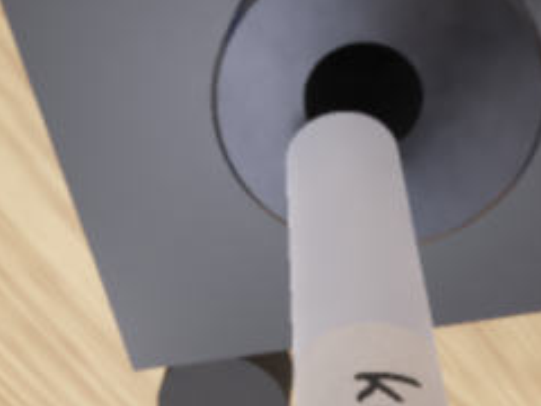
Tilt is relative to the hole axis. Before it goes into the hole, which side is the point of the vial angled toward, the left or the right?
It's angled toward the left.
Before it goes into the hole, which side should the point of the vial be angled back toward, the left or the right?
It should be angled back toward the right.
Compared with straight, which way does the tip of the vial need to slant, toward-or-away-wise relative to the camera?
Away from the camera
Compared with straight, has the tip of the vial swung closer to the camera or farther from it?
closer
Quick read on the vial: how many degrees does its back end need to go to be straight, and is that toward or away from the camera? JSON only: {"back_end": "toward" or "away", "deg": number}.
{"back_end": "toward", "deg": 11}
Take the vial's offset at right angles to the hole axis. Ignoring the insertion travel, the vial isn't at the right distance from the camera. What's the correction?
Bring it closer to the camera.
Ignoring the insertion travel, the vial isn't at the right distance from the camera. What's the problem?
It's too far from the camera.
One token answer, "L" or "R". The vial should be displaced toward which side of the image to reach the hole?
R
